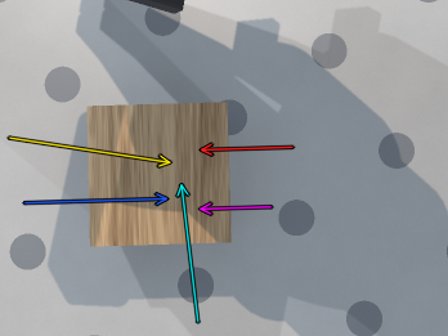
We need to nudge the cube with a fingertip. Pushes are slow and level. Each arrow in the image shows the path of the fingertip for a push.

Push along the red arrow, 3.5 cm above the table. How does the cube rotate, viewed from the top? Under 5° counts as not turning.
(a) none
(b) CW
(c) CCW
c

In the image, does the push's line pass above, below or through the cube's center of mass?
Above it

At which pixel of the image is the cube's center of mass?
(165, 175)

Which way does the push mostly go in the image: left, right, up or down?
left
